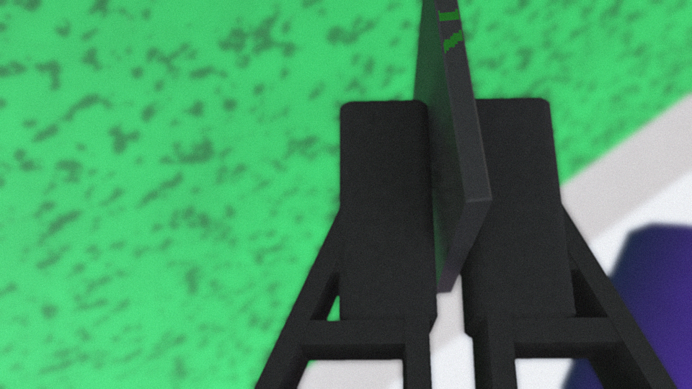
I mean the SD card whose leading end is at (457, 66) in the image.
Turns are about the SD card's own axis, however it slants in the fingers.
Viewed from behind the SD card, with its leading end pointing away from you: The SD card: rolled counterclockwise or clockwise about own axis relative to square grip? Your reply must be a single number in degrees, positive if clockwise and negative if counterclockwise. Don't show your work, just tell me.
4.8
